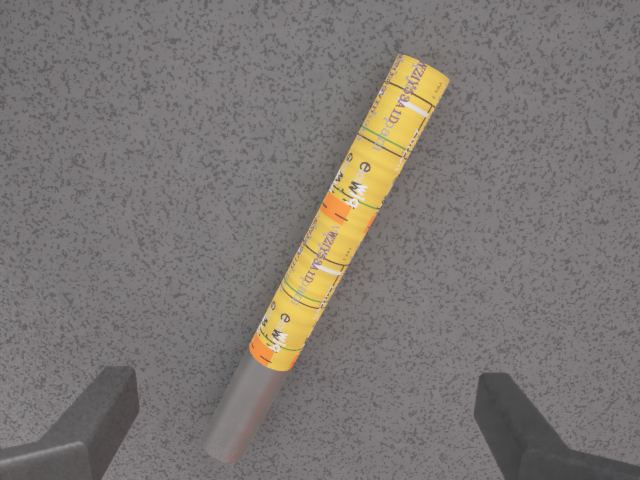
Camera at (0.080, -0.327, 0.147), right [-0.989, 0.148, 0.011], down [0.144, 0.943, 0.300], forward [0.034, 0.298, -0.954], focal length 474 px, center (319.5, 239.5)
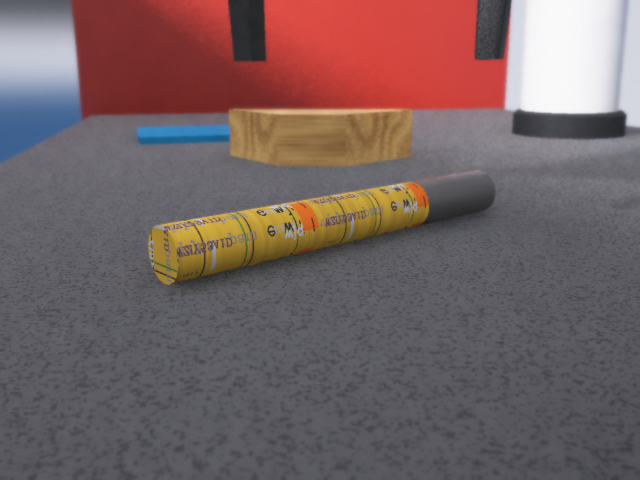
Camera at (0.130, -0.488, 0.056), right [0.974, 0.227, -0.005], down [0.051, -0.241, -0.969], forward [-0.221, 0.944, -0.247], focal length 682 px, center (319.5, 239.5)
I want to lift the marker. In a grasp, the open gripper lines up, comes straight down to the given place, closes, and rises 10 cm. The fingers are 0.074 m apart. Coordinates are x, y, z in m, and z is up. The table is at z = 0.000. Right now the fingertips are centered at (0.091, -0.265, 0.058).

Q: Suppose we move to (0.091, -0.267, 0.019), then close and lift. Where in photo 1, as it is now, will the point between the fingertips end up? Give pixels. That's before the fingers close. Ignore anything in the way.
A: (309, 305)

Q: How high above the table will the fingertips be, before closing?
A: 0.019 m

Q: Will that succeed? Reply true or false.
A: false

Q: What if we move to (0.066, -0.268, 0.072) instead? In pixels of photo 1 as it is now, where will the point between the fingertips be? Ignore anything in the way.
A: (439, 407)

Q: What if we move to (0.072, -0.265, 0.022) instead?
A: (376, 309)

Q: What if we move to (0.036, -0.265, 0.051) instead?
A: (545, 344)

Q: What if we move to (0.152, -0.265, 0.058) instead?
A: (37, 426)
